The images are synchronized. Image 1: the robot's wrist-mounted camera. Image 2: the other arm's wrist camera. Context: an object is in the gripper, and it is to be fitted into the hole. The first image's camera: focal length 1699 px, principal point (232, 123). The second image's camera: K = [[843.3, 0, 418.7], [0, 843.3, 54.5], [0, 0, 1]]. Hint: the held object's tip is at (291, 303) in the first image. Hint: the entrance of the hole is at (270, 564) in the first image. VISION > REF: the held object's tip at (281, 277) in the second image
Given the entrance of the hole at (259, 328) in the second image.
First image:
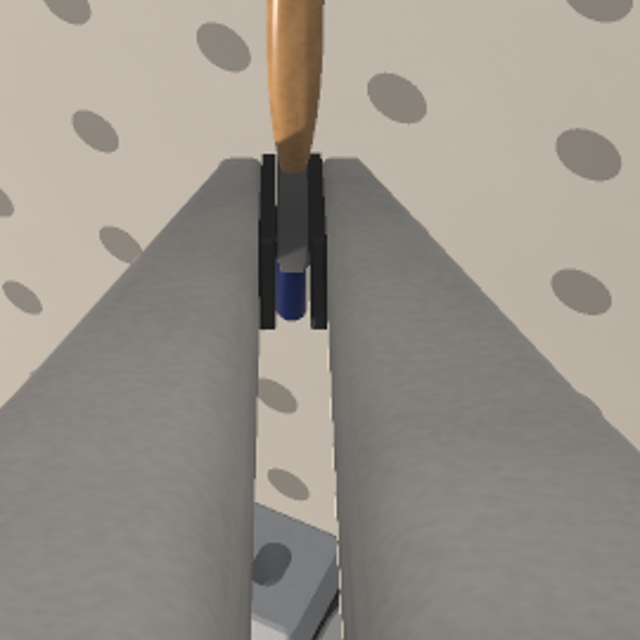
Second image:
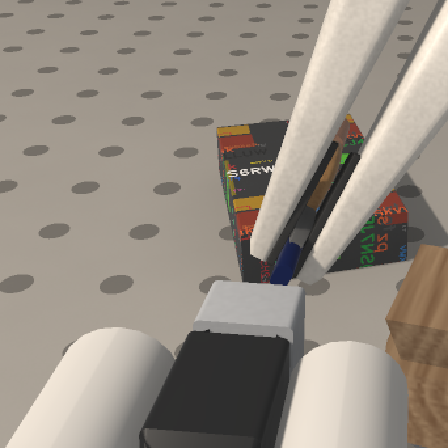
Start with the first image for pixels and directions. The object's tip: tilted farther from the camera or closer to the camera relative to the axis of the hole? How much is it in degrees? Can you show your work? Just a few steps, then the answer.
If it were straight, the object would be seen about 41° from end-on
It's seen about 43° from end-on
Its tail end leans 43 - 41 = 2° farther from the camera, so its tip points closer to the camera
Final answer: Closer, 2°
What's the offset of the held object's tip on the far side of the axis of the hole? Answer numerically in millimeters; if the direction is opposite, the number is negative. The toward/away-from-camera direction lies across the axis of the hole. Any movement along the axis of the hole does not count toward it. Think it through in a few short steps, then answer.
The first image: tip at (291, 303), hole at (270, 564)
The second image: tip at (281, 277), hole at (259, 328)
Let g be the gap along the axis, d the offset away from the first image's camera, and s the offset to the right in the first image
s ≈ 2.4 mm
In the first image it looks 22.3 mm out along the axis: 0.53 g + 0.85 d - 0.01 s = 22.3
In the second image it looks 7.3 mm out along the axis: 0.6 g - 0.79 d - 0.15 s = 7.3
Solving: g = 26.0 mm, d = 10.1 mm
Final answer: 10.1
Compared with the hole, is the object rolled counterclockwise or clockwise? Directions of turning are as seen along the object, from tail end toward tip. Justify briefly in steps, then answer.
Across its tip, its midline runs from (276, 303) to (306, 303)
Matched to the hole, that would run from (278, 298) to (305, 308)
So it's rolled about 26° counterclockwise
Final answer: Counterclockwise
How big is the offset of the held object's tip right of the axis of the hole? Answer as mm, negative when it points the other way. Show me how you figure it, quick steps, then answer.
Tip at (291, 303), hole at (270, 564)
Gap along the axis ≈ 25.9 mm
Pushed straight in, it lands at (293, 475)
Its miss has a component of 24.5 px right
Scale that way ≈ 10.33 px/mm
Offset = 24.5 / 10.33 = 2.4 mm
Final answer: 2.4
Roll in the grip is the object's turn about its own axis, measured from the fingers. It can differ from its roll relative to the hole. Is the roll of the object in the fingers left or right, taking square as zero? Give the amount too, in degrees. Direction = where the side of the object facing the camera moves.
0°
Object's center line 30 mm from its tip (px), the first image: (294, 37)
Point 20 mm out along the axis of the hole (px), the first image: (267, 436)
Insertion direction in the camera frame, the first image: [0.03, 0.73, 0.68]
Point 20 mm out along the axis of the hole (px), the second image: (292, 236)
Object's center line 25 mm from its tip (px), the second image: (309, 202)
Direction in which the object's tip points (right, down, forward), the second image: [-0.03, 0.25, -0.97]
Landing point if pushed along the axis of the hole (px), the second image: (236, 403)
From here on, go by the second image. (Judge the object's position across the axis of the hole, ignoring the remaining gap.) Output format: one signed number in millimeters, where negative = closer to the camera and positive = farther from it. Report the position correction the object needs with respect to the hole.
-10.3
